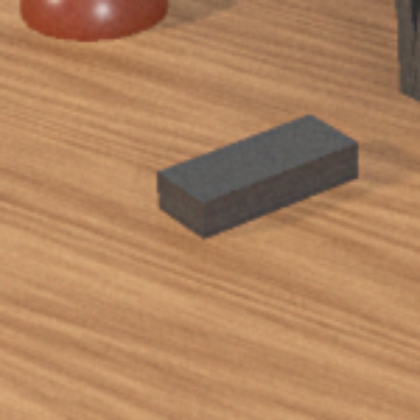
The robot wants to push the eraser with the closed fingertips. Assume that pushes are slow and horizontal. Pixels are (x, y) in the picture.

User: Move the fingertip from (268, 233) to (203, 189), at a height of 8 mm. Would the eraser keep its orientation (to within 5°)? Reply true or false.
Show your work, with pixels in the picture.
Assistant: In the picture, it goes mostly left.
The center of mass is at (258, 175). Projected to the push's height, it's at (258, 170).
The push's line passes below the center of mass.
Pushing left, below the center of mass, turns it clockwise.
Answer: false
